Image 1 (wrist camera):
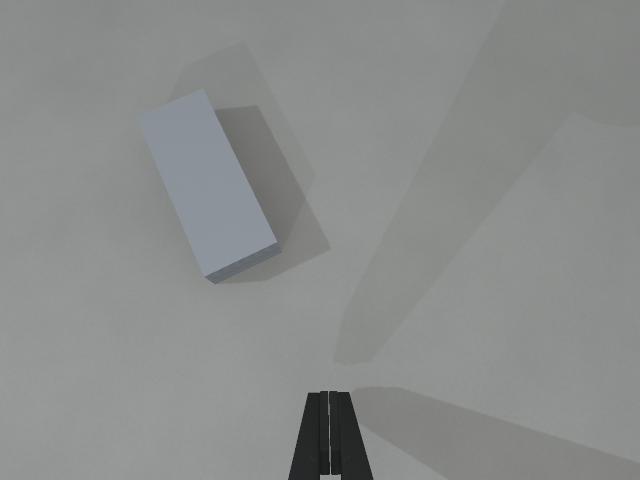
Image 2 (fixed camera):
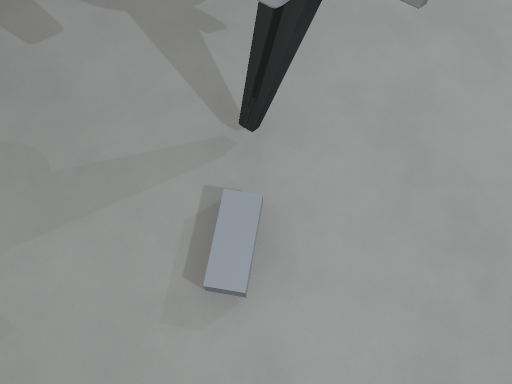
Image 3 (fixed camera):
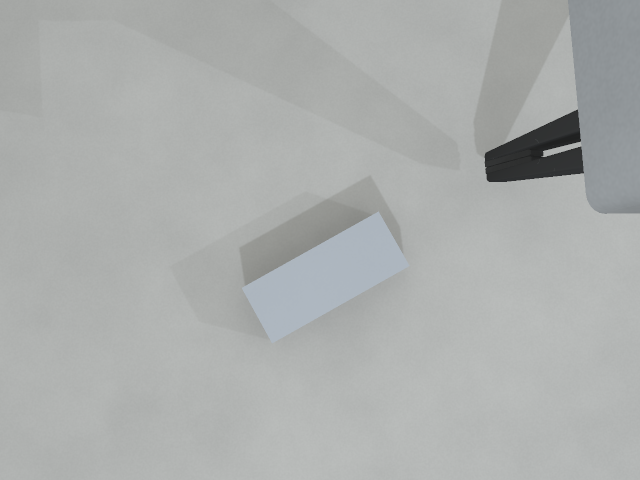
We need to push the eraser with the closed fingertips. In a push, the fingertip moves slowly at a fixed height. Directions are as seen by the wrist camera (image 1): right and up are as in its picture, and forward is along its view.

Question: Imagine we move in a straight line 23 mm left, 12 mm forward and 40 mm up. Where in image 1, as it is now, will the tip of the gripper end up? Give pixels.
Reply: (248, 249)

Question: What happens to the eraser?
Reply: It slides along with almost no turn.
